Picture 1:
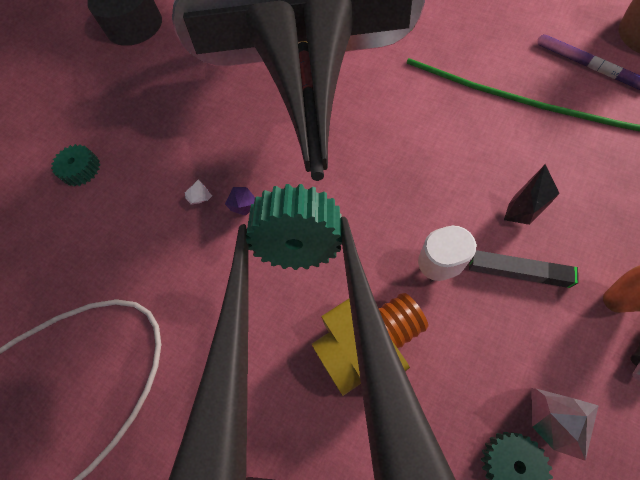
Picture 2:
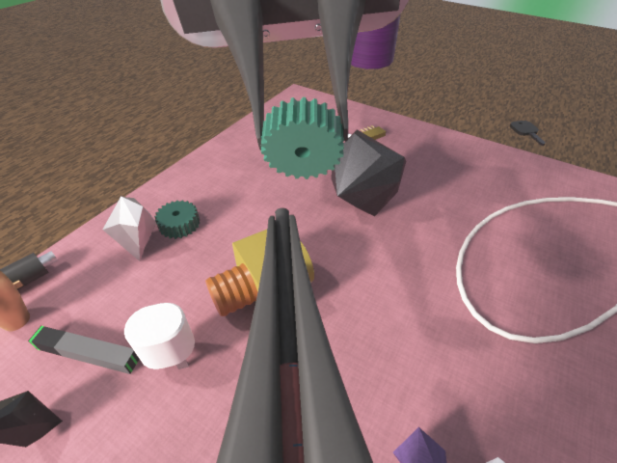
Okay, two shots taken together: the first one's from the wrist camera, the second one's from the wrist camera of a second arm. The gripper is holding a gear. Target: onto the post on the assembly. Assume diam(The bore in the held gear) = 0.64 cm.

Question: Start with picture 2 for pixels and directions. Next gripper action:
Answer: Tilt the gear's rear end 5 degrees to the left and 3 degrees further from the camera, pivoting on its leading end. Shift the gear 10 mm to the left and 7 mm further from the camera. Then guide it straight on.
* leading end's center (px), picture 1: [295, 215]
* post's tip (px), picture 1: [317, 176]
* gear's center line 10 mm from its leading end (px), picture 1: [294, 237]
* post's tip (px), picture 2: [282, 212]
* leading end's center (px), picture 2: [302, 152]
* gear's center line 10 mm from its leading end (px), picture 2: [303, 134]
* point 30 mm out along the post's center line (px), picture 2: [279, 156]
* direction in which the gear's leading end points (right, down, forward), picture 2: [-0.01, 0.85, -0.52]
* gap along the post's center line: 25 mm
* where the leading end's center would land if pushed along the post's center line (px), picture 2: [307, 199]
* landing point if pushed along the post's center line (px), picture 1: [292, 167]

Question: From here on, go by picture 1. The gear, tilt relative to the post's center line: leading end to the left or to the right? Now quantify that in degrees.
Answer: 6 degrees right
